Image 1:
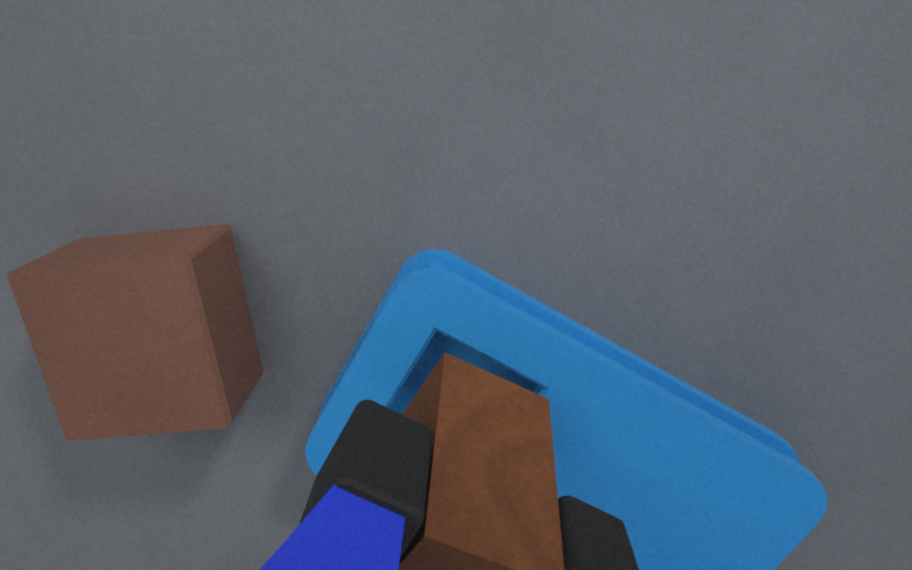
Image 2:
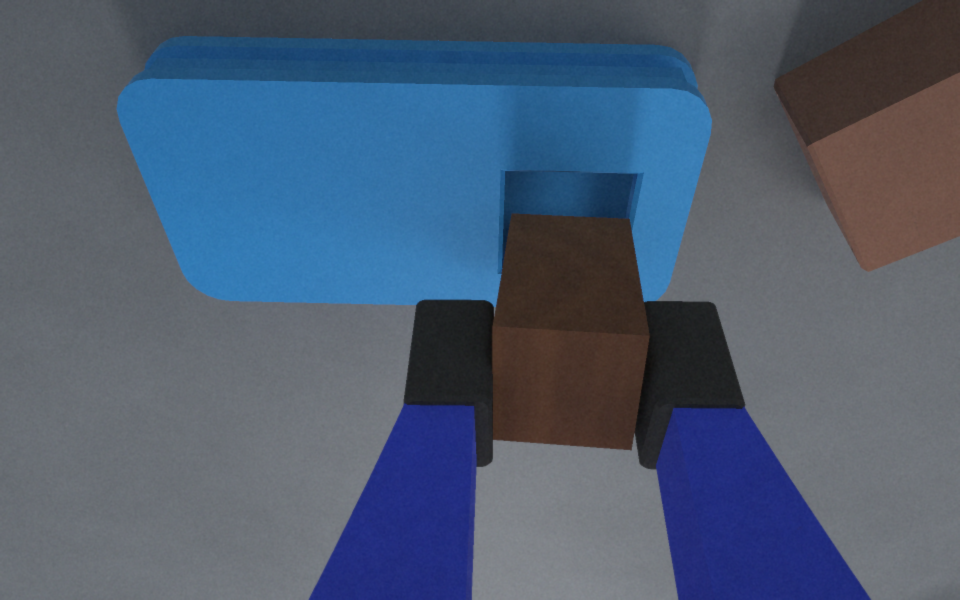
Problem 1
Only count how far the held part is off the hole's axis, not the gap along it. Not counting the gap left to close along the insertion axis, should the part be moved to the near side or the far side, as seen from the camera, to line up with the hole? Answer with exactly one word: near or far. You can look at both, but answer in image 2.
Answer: near
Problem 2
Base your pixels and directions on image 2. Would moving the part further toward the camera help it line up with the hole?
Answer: Yes
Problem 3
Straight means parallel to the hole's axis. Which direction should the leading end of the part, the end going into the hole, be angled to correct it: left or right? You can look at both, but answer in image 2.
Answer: left
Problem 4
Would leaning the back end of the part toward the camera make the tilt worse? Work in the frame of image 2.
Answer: Yes
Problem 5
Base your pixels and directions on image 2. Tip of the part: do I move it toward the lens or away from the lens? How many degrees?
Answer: Toward the lens, 13°
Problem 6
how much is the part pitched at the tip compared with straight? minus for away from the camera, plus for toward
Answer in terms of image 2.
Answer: -13°
